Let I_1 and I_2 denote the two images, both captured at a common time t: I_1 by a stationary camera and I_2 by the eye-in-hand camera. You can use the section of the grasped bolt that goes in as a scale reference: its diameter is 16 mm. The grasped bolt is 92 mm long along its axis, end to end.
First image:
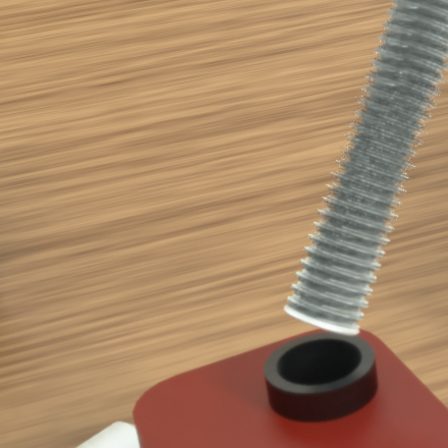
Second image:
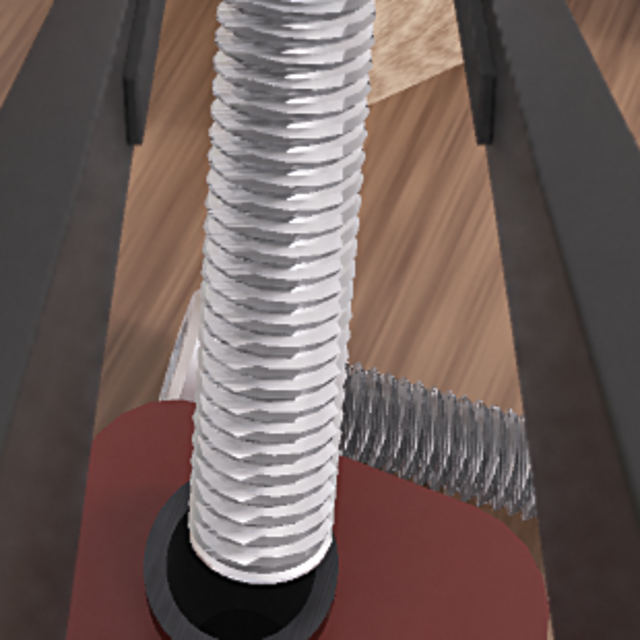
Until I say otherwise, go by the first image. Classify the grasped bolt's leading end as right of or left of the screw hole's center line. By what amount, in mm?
right, 1 mm
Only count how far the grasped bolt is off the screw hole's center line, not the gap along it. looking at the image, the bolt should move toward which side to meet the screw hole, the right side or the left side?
the left side
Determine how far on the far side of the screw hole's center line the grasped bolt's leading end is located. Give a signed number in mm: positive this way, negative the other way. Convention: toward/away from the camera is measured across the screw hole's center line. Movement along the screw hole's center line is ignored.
-1
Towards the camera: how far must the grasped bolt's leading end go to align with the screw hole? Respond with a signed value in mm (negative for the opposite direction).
-1
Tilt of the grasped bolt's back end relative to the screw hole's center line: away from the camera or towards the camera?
away
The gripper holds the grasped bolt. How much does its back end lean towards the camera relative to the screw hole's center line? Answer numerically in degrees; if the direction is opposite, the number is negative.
-21
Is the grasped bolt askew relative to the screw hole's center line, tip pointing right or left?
left
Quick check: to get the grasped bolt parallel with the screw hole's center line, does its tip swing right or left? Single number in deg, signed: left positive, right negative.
-27
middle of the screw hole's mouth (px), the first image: (319, 361)
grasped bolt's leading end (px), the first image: (320, 322)
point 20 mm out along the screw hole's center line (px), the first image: (306, 273)
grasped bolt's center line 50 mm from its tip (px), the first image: (403, 82)
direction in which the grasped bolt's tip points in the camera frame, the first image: [-0.33, 0.95, -0.02]
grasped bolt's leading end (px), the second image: (259, 536)
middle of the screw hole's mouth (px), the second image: (241, 562)
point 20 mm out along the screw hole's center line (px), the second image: (242, 507)
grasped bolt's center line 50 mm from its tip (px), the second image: (288, 124)
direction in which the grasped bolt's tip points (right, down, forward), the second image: [-0.07, 0.95, 0.32]
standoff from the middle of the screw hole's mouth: 10 mm
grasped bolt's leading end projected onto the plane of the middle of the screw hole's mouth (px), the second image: (258, 561)
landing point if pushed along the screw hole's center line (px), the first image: (326, 364)
